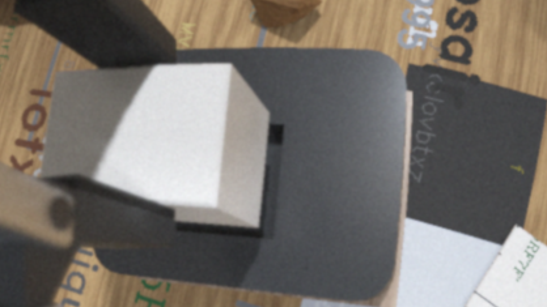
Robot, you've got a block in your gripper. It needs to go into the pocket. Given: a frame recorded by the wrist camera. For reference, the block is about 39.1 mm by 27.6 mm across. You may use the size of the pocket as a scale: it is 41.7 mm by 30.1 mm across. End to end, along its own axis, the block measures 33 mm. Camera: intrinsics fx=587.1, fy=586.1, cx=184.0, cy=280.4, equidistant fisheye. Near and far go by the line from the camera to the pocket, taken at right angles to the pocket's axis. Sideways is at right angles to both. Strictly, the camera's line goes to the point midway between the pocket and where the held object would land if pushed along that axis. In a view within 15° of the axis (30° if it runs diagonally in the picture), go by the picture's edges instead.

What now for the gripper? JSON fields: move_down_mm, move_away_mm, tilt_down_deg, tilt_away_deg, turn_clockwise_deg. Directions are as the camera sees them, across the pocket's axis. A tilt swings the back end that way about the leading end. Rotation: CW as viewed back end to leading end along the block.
{"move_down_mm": 0.4, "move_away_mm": 0.1, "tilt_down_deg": 0, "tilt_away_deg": 0, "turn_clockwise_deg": 0}
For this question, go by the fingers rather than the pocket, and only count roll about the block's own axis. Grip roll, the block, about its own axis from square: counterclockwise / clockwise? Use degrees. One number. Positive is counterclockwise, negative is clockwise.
-7
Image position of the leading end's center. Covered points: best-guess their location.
[187, 166]
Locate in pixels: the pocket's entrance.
[202, 176]
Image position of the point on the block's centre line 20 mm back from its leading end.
[154, 147]
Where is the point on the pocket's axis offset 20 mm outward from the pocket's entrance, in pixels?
[173, 160]
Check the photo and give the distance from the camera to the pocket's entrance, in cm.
15.6 cm
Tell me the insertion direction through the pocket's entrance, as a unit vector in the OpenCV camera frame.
[0.36, 0.02, 0.93]
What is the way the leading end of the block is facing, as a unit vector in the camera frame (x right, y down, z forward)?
[0.35, 0.02, 0.93]
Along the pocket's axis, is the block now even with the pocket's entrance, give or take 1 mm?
No
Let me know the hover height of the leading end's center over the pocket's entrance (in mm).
11.9
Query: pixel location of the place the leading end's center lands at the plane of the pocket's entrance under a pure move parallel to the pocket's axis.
[203, 175]
